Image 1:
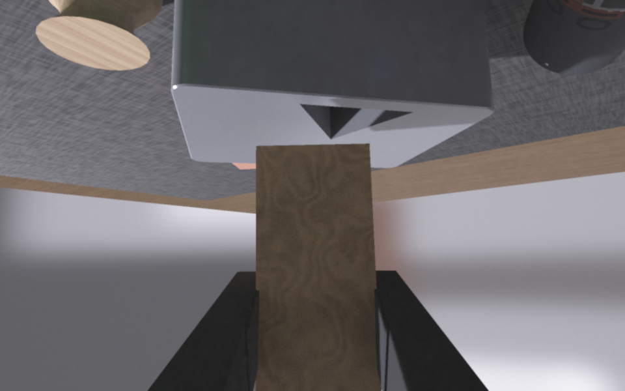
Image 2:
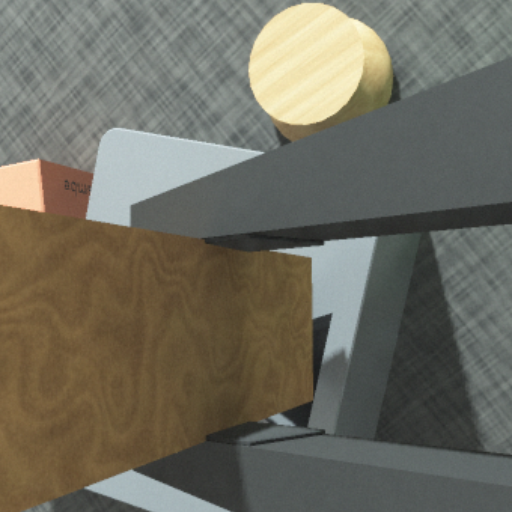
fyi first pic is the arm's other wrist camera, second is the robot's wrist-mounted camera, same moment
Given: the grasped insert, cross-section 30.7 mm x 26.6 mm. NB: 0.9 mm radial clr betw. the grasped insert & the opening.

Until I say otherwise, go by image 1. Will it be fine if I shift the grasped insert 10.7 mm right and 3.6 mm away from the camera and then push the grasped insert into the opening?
Not yet. Roll the grasped insert 13.2° clockwise, as seen from its back end. Then make that move, and push it straight in.
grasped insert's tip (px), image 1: [313, 153]
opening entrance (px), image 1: [347, 120]
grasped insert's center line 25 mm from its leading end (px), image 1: [315, 239]
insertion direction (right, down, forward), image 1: [-0.02, -0.99, 0.17]
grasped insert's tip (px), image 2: [273, 329]
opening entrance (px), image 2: [277, 374]
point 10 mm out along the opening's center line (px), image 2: [262, 378]
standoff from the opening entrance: 11.0 mm
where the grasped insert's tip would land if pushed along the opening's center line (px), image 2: [289, 327]
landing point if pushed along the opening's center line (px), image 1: [312, 117]

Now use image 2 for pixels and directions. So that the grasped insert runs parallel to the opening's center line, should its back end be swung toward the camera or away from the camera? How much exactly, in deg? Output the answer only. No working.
0.0°
